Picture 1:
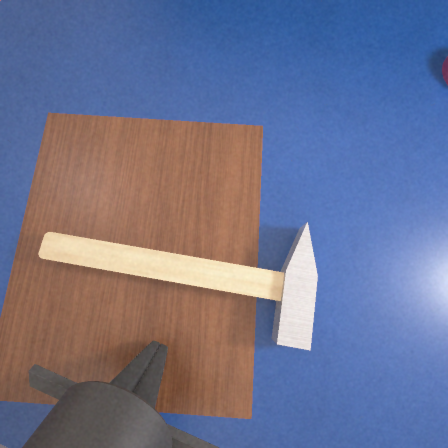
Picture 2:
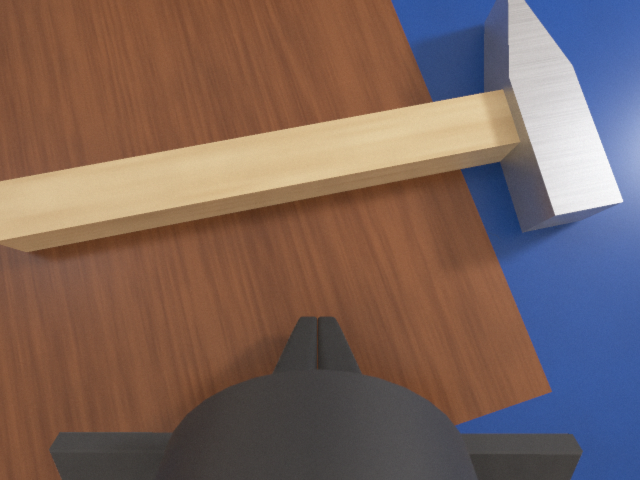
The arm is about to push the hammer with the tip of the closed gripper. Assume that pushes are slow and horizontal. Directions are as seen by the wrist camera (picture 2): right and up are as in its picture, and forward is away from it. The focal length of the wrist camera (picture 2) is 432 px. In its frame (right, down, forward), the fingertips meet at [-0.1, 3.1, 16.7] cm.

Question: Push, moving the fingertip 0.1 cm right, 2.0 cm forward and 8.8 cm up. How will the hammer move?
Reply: It slides, and turns clockwise by about 25° (seen from above).

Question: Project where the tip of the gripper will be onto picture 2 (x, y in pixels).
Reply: [319, 108]

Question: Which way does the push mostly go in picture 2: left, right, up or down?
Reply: up

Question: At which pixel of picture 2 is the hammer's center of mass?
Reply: [504, 130]

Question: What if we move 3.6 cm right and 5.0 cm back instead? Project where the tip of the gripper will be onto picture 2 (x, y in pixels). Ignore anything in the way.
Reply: [449, 355]

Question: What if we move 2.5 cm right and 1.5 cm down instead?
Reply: [382, 359]
